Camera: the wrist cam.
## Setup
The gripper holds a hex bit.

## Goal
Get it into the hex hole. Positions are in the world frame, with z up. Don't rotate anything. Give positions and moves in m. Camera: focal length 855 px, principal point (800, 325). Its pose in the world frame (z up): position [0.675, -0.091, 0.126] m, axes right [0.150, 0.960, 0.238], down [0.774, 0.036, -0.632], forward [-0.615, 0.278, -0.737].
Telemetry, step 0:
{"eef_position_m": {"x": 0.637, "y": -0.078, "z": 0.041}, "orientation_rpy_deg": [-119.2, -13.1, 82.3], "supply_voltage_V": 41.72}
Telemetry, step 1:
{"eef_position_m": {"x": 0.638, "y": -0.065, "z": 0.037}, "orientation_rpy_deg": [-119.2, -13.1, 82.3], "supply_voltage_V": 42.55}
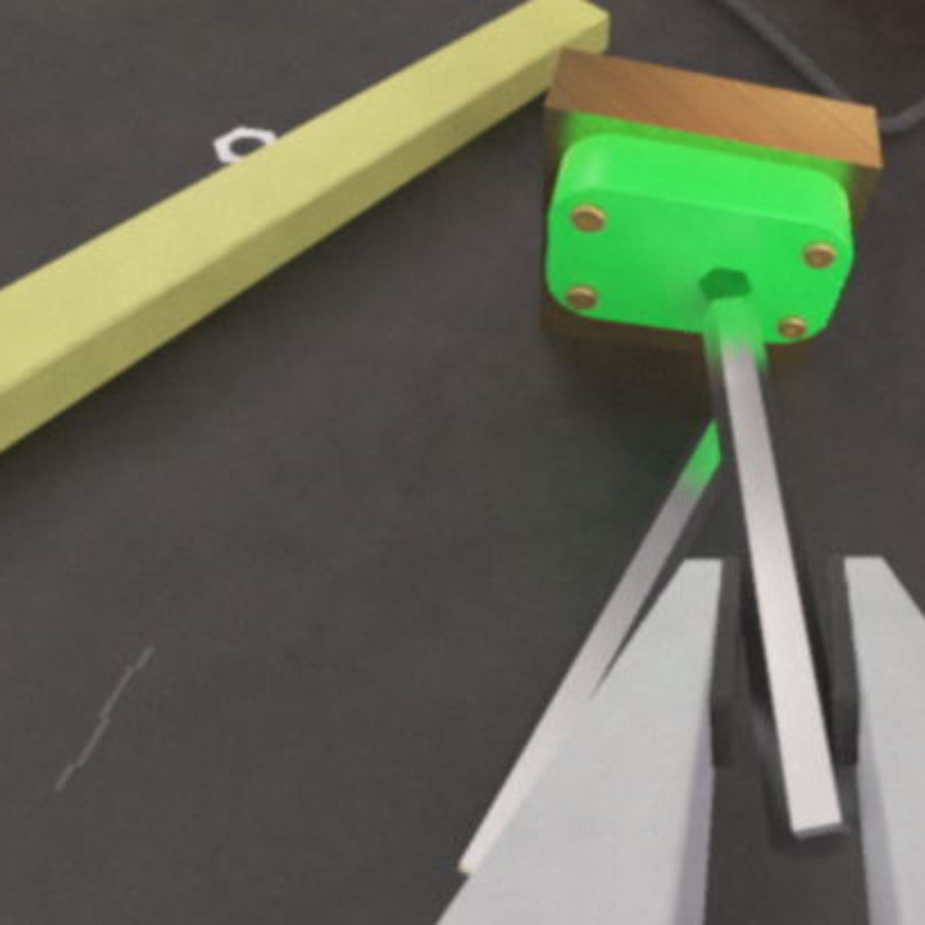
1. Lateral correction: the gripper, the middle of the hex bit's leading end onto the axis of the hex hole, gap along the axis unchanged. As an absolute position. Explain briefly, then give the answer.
Now at {"x": 0.638, "y": -0.065, "z": 0.037}
Move by {"x": 0.000, "y": -0.001, "z": 0.000}
x: 0.638 + 0.000 = 0.638
y: -0.065 - 0.001 = -0.066
z: 0.037 + 0.000 = 0.037
Answer: {"x": 0.638, "y": -0.066, "z": 0.037}
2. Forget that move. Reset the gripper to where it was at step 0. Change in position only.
{"x": -0.001, "y": -0.013, "z": 0.004}
